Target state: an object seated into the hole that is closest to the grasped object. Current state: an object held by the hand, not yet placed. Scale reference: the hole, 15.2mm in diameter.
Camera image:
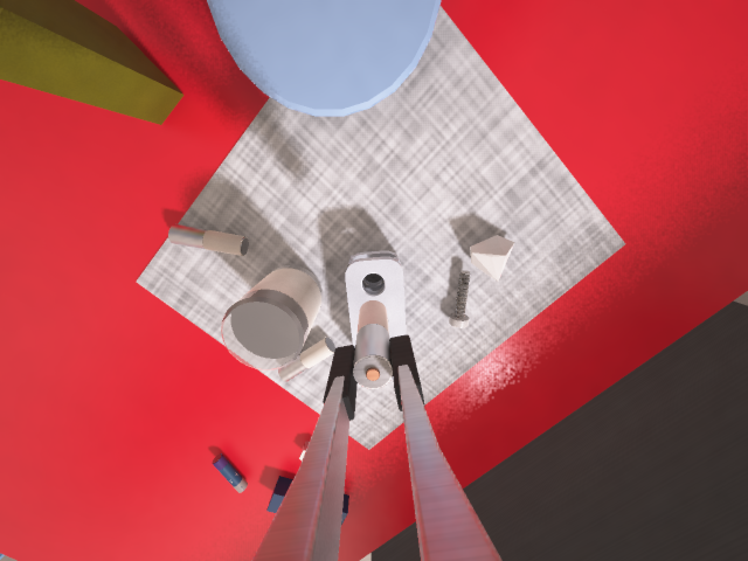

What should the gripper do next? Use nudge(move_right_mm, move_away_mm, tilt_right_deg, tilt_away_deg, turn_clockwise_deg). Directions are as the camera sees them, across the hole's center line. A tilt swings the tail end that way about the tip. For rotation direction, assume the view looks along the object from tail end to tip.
nudge(0.0, -0.1, 0, 0, 0)
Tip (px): [373, 312]
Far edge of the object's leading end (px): [373, 324]
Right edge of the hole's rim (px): [384, 284]
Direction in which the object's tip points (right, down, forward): [0.00, -0.32, 0.95]
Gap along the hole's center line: 43.9 mm
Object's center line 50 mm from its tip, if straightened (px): [372, 372]
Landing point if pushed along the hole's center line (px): [373, 284]
